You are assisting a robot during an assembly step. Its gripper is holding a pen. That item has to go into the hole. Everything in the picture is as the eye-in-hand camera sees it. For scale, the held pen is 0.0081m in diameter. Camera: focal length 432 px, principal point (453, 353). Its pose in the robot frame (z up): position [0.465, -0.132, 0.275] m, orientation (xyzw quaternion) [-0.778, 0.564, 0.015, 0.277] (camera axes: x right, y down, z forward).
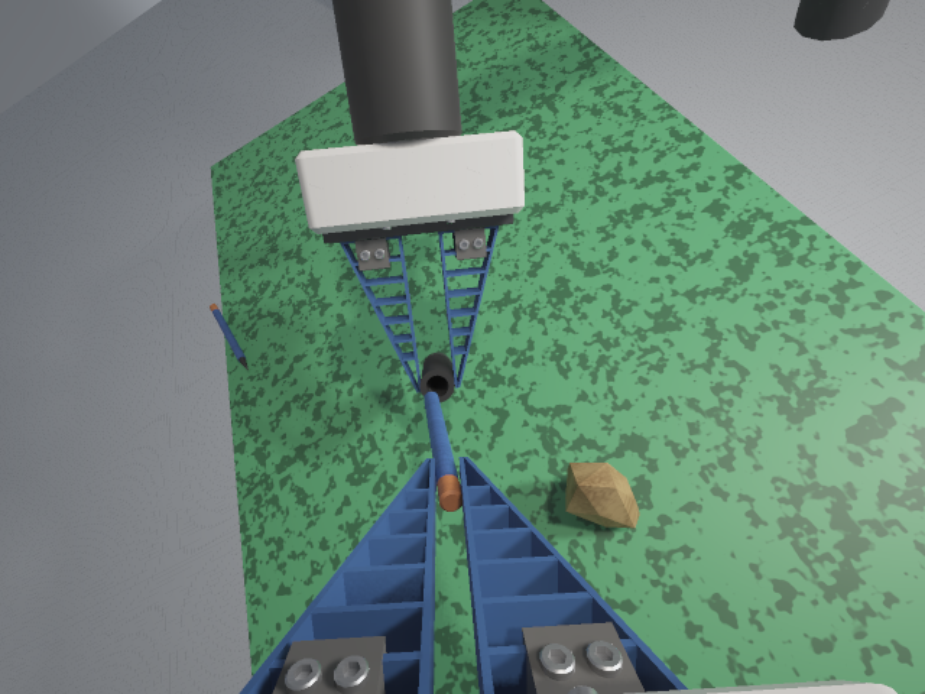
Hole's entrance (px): (437, 386)
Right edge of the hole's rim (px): (448, 386)
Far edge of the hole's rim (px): (436, 397)
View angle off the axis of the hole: 17 degrees
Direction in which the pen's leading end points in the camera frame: [-0.12, -0.24, 0.96]

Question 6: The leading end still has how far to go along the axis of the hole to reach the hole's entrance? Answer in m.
Unclear at this size: roughly 0.0000 to 0.0210 m. A closer look would settle it.
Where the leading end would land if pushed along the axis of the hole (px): (429, 382)

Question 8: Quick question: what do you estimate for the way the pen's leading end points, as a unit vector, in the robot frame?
[0.45, 0.58, -0.68]

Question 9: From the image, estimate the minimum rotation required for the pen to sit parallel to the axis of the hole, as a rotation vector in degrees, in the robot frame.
[-5, 1, -2]

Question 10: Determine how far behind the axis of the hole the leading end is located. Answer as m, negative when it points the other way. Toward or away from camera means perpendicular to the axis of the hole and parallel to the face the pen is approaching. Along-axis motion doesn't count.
-0.0020

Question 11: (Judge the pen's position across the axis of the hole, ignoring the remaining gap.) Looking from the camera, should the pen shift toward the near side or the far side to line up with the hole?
Far side

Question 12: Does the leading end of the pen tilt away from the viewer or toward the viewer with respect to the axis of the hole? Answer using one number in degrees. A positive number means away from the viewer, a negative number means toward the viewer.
-1

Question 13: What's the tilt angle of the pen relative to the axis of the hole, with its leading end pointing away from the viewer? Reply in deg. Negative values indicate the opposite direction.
-1
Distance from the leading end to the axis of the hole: 0.0053 m
